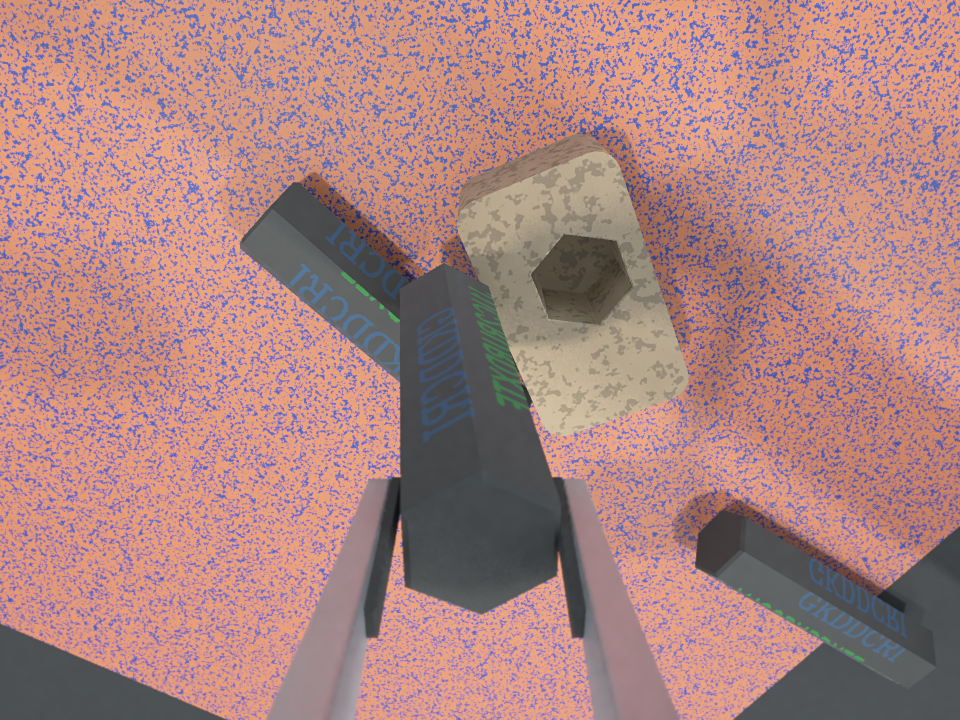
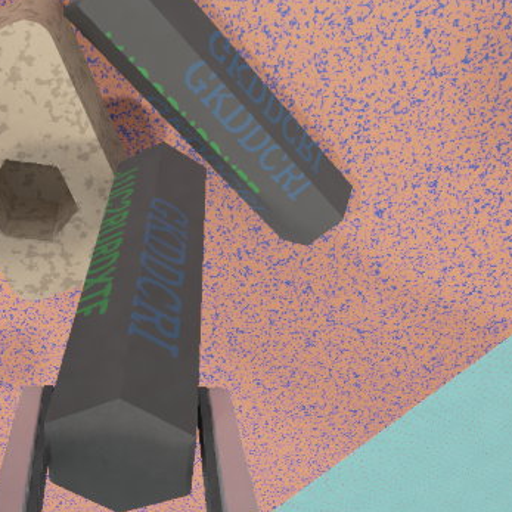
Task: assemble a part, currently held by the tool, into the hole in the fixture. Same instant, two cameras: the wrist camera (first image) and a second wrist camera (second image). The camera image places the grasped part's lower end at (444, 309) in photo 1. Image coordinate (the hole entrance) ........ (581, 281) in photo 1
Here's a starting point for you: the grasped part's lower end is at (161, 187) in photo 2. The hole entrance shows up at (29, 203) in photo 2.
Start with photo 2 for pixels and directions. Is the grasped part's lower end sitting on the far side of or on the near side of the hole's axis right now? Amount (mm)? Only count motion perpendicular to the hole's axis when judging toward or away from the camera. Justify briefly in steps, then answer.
Photo 2: tip at (161, 187), hole at (29, 203)
Photo 1: tip at (444, 309), hole at (581, 281)
Let g be the gap along the axis, d the offset away from photo 2's camera, and s the offset to the right in photo 2
s ≈ 42.3 mm
In photo 2 it looks -17.0 mm out along the axis: 0.48 g + 0.86 d - 0.17 s = -17.0
In photo 1 it looks -8.0 mm out along the axis: 0.35 g - 0.81 d - 0.48 s = -8.0
Solving: g = 3.8 mm, d = -13.5 mm
Answer: 13.5 mm to the near side
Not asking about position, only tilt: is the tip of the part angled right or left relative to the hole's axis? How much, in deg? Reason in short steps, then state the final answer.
Tip at (161, 187)
50 mm back along its center line: (148, 271)
If it were straight, that would be at (167, 272)
The difference has a component of 18.4 px left
At about 3.79 px/mm, that's 18.4 / 3.79 = 4.9 mm
Its rear end leans asin(4.9 / 50) = 6° that way, so its tip points right
Answer: 6 degrees right
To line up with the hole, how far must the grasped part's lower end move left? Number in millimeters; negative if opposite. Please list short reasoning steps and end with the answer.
Tip at (161, 187), hole at (29, 203)
Gap along the axis ≈ 3.7 mm
Pushed straight in, it lands at (161, 182)
Its miss has a component of 128.3 px right
Scale that way ≈ 3.04 px/mm
Offset = 128.3 / 3.04 = 42.2 mm
Answer: 42.2
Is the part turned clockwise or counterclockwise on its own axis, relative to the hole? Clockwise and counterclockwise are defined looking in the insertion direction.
Clockwise
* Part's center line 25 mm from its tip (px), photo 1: (449, 341)
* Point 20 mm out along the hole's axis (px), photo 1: (590, 303)
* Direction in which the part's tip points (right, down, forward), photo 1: [-0.10, -0.42, 0.90]
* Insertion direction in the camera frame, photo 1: [-0.01, -0.42, 0.91]
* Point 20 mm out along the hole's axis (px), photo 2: (21, 233)
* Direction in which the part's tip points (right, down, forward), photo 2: [0.11, -0.61, 0.79]
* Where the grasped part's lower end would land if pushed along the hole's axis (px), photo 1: (445, 305)
